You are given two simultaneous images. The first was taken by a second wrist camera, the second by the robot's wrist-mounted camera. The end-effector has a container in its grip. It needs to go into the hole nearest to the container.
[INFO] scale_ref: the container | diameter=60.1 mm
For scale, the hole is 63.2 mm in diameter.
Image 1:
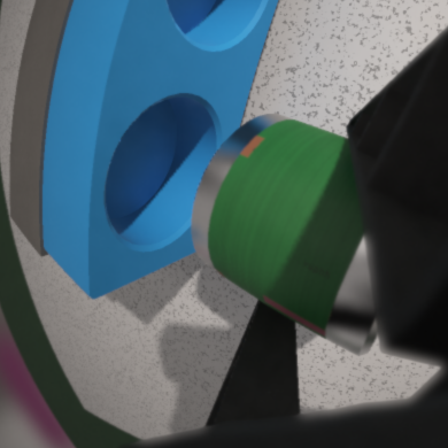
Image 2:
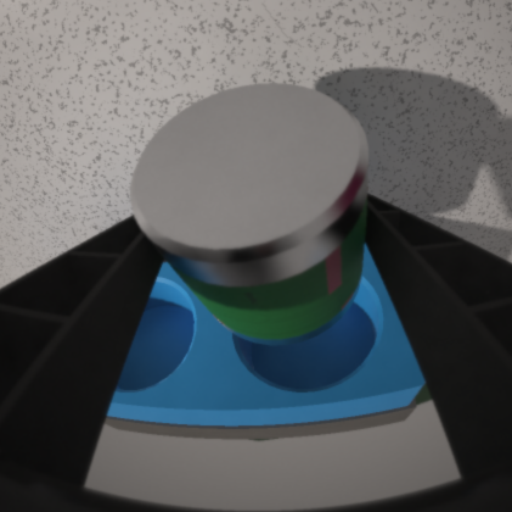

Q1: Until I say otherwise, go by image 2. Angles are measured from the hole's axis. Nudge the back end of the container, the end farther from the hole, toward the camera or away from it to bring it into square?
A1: Away from it

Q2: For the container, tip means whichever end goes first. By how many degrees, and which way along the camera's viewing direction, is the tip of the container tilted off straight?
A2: 7° away from the camera

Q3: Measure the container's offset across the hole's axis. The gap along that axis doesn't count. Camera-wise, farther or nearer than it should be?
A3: Farther

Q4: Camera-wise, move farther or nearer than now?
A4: Nearer

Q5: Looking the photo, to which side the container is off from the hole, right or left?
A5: Left

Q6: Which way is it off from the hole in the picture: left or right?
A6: Left

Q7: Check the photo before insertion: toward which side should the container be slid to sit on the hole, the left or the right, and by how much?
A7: The right, 4 mm
